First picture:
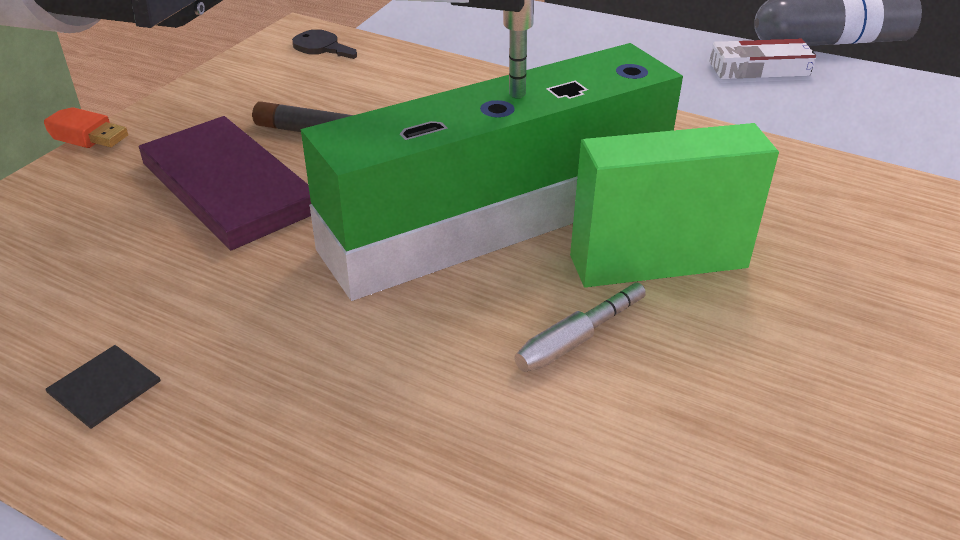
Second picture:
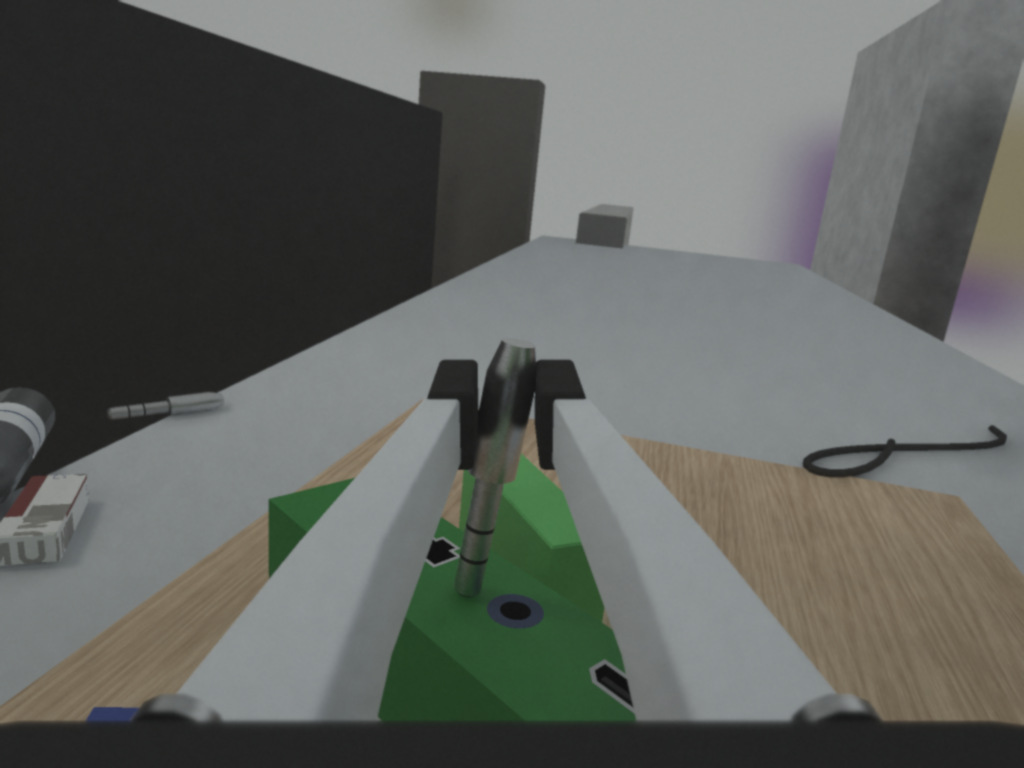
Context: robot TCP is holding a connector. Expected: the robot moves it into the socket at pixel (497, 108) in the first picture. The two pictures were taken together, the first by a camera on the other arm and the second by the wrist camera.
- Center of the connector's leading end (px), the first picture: (517, 95)
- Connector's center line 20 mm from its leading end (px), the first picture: (518, 48)
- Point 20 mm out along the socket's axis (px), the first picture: (498, 58)
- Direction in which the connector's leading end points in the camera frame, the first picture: [0.02, 0.70, 0.71]
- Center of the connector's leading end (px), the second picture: (466, 591)
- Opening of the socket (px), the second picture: (515, 610)
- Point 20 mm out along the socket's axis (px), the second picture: (524, 529)
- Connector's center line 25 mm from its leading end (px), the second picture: (487, 493)
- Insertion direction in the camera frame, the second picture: [-0.09, 0.95, 0.29]
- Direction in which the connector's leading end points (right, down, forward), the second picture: [-0.20, 0.94, 0.29]
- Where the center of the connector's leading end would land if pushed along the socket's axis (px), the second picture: (466, 592)
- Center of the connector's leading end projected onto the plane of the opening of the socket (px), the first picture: (517, 96)
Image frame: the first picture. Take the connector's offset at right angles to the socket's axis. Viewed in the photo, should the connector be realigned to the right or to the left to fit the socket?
Left
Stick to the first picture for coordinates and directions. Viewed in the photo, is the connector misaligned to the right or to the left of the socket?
Right
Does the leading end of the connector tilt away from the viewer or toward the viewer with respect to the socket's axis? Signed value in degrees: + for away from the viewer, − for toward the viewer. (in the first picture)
6
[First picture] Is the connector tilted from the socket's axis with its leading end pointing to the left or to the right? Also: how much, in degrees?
1° right
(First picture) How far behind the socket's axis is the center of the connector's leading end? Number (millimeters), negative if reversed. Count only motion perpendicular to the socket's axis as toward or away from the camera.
10.0
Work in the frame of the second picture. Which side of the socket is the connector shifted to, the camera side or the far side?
The far side, 4.9 mm.
